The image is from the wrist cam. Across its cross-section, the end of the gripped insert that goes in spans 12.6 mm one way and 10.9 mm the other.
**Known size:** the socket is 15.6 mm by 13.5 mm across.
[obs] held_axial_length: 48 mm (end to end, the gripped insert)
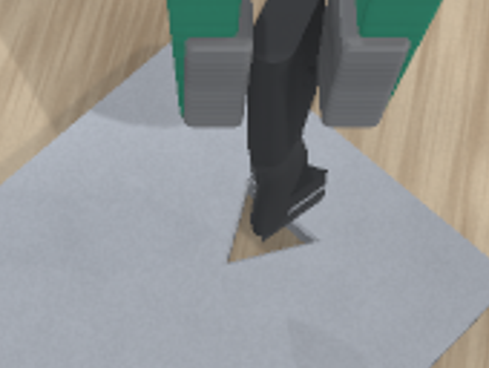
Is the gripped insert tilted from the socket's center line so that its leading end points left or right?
right
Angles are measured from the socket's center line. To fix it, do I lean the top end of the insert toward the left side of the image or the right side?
Right side
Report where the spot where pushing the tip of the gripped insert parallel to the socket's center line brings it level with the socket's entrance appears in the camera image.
[273, 235]
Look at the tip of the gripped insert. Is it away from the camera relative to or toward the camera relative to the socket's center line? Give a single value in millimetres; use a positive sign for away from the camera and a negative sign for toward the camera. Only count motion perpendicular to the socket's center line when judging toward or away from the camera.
-1
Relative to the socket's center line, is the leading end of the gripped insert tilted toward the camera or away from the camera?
toward
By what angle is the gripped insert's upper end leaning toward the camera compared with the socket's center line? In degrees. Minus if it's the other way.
-2
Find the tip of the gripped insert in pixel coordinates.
[278, 206]
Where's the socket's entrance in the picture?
[263, 227]
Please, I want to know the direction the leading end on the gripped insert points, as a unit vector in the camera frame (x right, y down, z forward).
[0.07, 0.41, 0.91]
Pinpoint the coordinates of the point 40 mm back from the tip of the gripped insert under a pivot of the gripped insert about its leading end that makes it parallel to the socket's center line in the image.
[302, 66]
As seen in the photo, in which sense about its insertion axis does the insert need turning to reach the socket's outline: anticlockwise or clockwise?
clockwise
